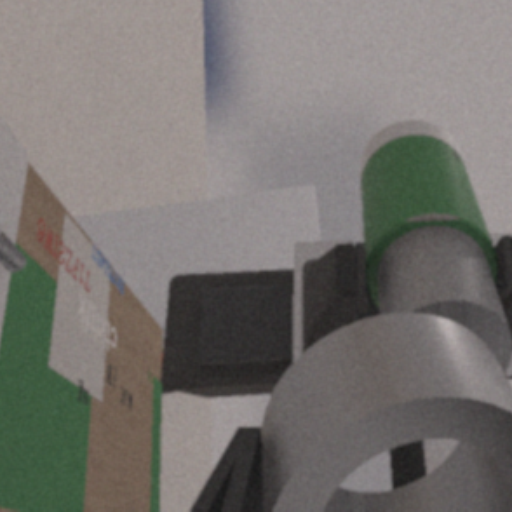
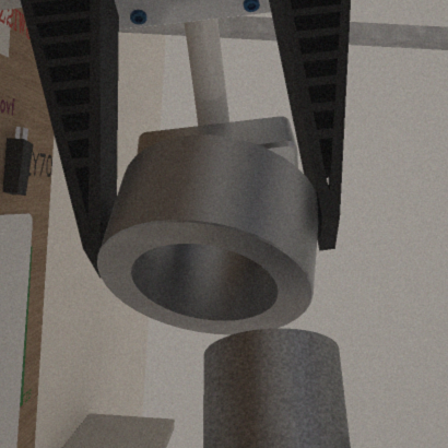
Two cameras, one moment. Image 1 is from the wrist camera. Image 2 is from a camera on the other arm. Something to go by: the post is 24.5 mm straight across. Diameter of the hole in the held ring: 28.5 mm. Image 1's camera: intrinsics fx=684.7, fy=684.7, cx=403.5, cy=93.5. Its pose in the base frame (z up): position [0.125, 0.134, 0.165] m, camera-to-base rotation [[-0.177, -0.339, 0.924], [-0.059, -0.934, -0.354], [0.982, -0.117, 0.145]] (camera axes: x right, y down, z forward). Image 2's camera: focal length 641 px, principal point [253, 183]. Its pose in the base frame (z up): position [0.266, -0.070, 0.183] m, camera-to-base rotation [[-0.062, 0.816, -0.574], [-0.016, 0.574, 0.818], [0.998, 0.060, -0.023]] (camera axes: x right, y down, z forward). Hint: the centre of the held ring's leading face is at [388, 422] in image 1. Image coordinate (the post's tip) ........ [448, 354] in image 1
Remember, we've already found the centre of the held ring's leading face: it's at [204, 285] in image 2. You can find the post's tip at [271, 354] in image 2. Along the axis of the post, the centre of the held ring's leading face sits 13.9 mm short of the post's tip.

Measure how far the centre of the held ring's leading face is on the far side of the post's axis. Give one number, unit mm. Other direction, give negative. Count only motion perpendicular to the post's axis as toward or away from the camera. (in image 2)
-0.4
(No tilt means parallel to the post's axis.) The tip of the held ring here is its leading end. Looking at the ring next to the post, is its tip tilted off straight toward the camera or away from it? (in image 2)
Its tip is tilted off toward the camera.
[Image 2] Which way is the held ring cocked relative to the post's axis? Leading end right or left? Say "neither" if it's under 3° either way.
Left
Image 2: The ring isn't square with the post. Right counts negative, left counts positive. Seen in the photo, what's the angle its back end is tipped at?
-9°
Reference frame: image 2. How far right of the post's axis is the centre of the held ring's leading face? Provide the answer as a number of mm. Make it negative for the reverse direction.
-12.2
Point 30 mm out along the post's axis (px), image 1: [477, 498]
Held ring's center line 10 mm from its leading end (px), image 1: [401, 468]
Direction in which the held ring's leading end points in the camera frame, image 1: [-0.23, -0.27, 0.94]
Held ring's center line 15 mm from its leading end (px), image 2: [216, 222]
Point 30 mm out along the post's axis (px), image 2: [264, 214]
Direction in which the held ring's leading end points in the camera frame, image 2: [-0.12, 0.77, -0.63]
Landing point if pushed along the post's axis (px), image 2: [203, 355]
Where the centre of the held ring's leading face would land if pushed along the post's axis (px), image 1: [383, 362]
